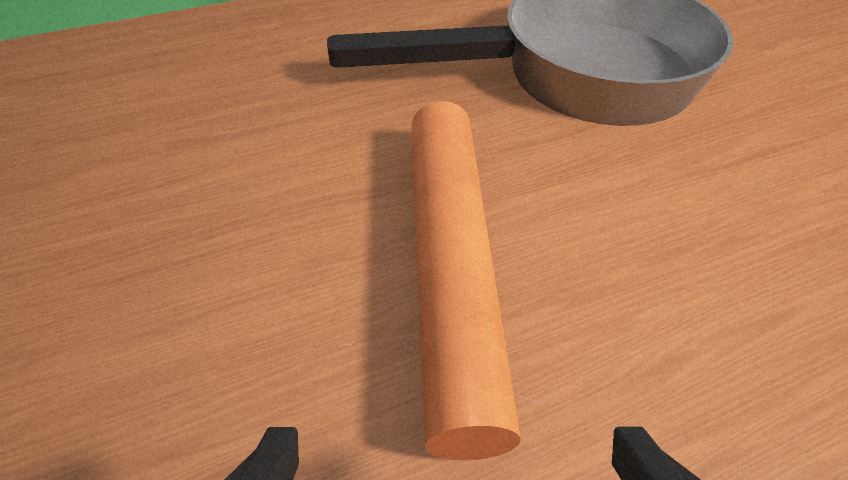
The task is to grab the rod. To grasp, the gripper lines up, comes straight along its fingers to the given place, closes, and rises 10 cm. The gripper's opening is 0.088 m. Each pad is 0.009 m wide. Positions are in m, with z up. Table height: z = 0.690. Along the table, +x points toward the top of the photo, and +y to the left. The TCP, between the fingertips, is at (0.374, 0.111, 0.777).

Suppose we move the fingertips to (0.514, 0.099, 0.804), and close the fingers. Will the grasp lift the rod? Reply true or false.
false

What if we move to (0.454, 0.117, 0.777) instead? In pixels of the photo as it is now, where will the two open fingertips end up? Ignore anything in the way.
(313, 232) and (545, 232)

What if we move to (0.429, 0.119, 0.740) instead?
(313, 340) and (532, 340)

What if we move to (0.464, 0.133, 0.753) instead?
(288, 251) and (494, 252)
